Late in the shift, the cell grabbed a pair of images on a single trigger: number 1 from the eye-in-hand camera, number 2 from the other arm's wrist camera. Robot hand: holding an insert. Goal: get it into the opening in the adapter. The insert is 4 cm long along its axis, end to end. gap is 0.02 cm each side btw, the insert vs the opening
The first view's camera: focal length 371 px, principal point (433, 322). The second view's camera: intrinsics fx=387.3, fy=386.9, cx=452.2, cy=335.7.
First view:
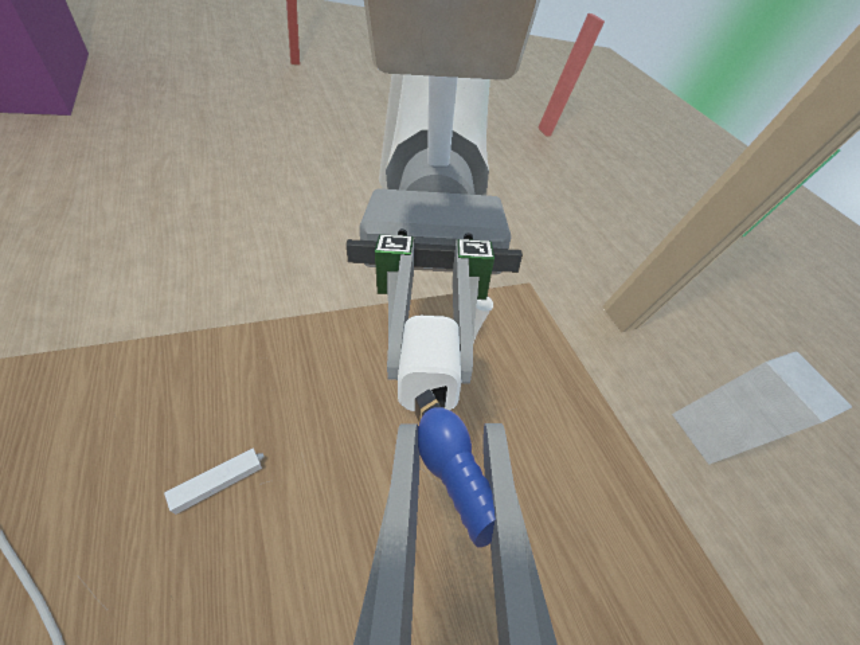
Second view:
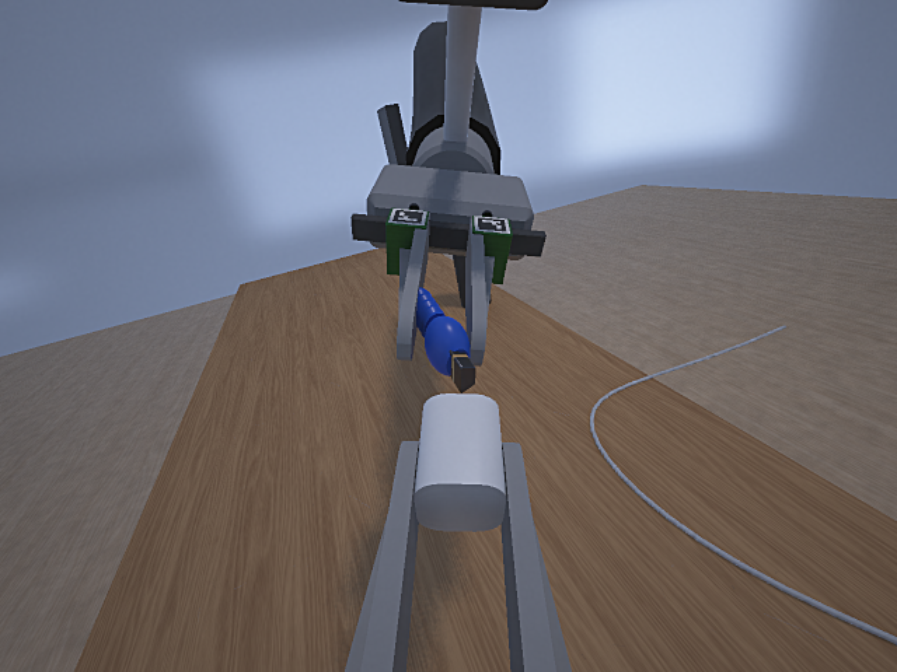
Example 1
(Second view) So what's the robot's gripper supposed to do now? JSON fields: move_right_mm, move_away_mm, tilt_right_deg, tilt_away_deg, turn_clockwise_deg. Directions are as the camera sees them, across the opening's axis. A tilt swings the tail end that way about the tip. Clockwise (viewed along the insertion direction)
{"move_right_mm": -5.4, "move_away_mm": 8.2, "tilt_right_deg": 26, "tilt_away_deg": 2, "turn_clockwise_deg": 0}
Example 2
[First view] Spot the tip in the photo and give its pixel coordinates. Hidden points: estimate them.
(421, 403)
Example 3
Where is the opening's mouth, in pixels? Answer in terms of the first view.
(438, 397)
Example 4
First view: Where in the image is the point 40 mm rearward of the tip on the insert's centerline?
(491, 530)
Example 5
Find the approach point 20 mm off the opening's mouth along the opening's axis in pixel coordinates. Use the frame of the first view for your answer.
(437, 451)
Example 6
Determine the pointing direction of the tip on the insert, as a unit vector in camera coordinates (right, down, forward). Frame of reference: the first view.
[-0.42, -0.58, 0.70]
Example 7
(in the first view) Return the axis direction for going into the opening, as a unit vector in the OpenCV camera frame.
[0.02, -0.64, 0.76]
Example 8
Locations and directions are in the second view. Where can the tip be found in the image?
(468, 379)
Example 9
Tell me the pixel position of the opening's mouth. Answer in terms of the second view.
(449, 421)
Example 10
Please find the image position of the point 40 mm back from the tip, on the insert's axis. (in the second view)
(419, 304)
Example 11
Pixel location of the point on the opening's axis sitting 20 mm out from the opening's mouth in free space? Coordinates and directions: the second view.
(451, 371)
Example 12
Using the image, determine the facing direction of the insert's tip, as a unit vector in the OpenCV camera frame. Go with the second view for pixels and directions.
[0.41, 0.61, -0.68]
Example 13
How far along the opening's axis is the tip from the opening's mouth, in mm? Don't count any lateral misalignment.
9.1 mm
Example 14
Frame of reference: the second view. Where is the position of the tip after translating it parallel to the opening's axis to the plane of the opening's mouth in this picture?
(468, 402)
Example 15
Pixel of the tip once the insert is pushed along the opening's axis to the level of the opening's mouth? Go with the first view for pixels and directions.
(423, 380)
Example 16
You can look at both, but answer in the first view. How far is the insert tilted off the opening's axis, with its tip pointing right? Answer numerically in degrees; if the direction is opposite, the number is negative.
-26
